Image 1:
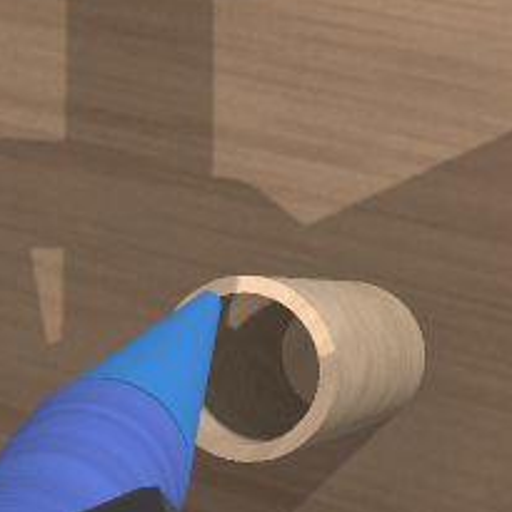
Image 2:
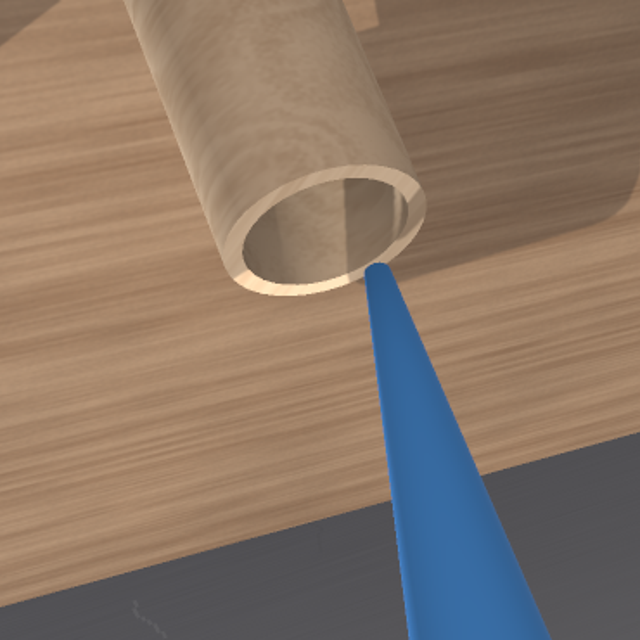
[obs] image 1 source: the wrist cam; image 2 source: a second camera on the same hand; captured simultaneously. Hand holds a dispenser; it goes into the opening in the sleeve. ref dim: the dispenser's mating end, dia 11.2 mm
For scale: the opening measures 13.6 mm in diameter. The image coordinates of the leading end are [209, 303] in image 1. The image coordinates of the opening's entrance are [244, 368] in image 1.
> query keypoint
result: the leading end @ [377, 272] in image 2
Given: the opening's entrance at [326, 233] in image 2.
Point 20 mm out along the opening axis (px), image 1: [181, 376]
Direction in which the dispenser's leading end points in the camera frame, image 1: [0.27, -0.11, 0.96]

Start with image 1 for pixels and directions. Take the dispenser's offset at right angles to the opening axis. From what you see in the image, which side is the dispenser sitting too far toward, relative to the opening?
The left

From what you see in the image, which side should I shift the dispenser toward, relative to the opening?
The right
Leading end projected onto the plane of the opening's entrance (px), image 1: [213, 303]
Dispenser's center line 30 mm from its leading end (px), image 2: [458, 569]
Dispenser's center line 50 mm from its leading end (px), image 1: [85, 492]

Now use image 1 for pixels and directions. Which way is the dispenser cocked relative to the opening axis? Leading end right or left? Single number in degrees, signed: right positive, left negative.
-6

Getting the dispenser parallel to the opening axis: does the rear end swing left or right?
Left
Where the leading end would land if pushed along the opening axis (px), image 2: [371, 258]

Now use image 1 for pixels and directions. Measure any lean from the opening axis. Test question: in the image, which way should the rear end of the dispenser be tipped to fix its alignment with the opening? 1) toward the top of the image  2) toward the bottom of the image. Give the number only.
1

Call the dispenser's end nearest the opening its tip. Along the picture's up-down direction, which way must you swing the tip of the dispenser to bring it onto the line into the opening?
Downward

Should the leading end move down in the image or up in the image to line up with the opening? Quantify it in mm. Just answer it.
Down, 6 mm

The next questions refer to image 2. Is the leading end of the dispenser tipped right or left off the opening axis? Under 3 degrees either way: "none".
Right

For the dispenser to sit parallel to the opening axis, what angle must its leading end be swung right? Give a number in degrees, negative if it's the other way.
-5
